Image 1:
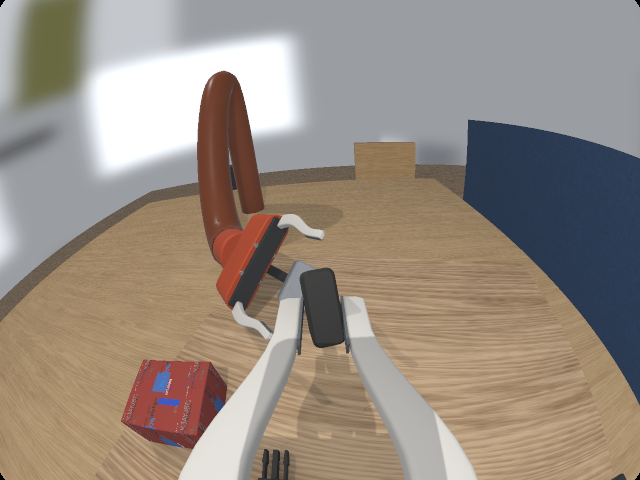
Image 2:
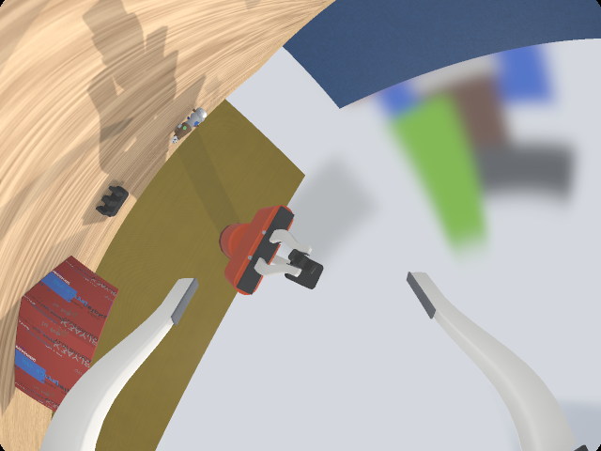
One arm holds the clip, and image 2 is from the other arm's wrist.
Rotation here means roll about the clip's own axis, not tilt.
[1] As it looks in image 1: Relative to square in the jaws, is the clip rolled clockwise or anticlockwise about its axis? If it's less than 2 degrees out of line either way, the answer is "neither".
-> anticlockwise
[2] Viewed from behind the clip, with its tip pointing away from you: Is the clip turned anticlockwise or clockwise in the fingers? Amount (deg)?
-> 9.1 degrees anticlockwise
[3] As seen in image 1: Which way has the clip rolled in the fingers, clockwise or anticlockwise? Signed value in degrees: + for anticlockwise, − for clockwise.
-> 9.1
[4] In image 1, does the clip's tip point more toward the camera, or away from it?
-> away
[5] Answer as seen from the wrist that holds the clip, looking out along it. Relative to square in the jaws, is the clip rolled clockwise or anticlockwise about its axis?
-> anticlockwise
